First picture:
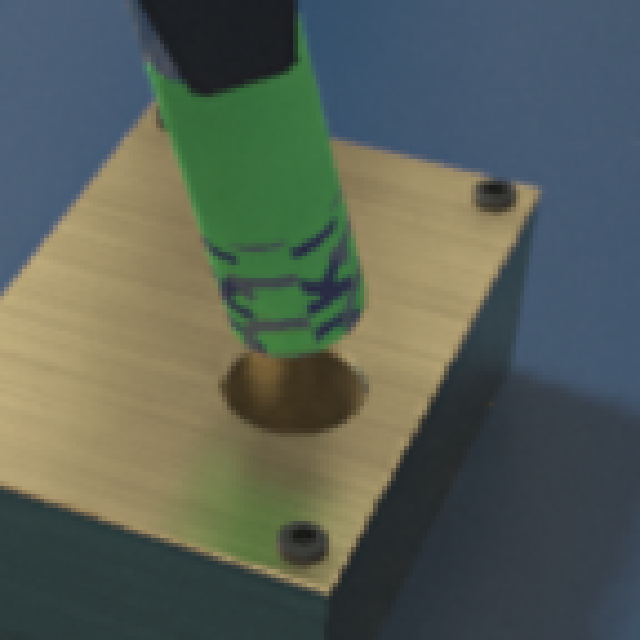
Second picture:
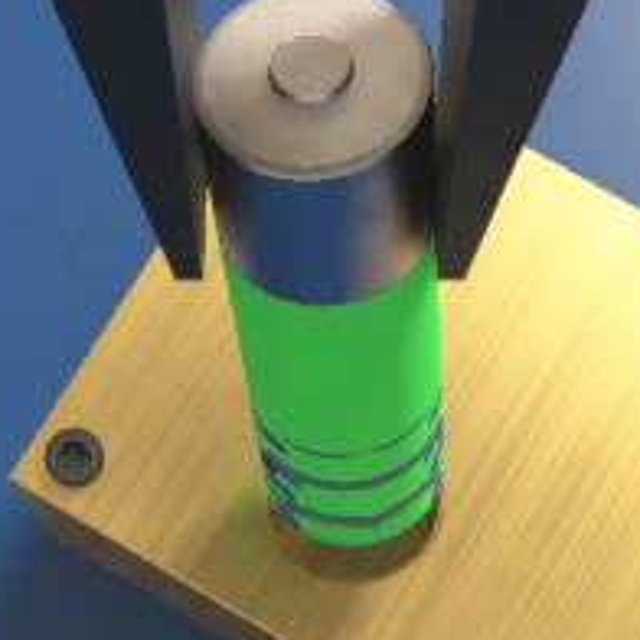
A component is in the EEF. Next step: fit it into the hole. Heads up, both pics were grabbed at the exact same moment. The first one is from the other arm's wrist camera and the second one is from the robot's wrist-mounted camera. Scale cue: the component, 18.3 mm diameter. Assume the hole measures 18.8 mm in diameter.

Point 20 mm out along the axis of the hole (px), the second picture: (356, 455)
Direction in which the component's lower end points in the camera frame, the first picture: [0.29, 0.63, 0.71]
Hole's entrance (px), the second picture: (353, 494)
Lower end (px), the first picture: (298, 307)

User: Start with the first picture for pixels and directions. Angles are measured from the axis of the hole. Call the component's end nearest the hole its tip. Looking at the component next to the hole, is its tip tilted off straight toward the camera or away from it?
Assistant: Its tip is tilted off away from the camera.

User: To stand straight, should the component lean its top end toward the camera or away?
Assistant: away
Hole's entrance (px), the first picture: (293, 384)

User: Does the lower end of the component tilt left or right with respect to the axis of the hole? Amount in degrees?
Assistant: 14 degrees right

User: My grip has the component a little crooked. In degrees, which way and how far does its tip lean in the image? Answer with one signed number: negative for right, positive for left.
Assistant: -14°
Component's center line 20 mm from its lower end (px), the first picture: (267, 198)
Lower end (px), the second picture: (353, 467)
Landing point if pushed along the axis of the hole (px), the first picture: (292, 385)
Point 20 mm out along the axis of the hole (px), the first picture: (301, 270)
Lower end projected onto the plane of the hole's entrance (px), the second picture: (351, 493)
